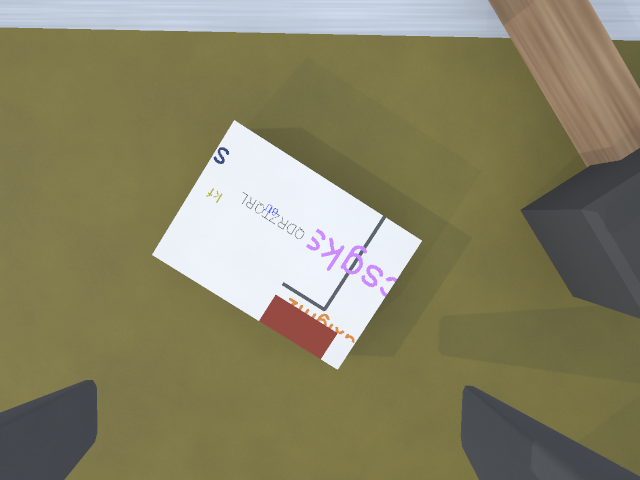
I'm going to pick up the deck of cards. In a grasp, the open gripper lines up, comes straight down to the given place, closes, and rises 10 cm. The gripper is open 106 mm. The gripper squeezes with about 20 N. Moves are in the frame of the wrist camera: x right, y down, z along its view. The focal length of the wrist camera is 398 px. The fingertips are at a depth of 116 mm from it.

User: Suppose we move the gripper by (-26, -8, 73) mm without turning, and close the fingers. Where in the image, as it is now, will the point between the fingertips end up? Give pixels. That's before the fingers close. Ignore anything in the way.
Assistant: (239, 328)

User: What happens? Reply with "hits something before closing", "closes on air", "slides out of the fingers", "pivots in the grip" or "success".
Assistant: hits something before closing
